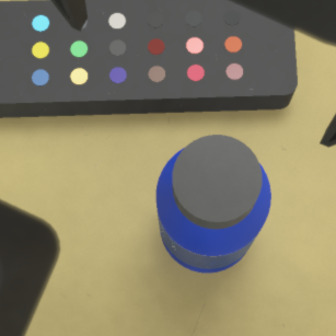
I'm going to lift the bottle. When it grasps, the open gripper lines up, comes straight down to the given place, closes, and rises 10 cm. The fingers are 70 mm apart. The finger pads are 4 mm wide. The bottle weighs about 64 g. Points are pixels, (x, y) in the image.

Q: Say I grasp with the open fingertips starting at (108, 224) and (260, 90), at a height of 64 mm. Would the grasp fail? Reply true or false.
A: true
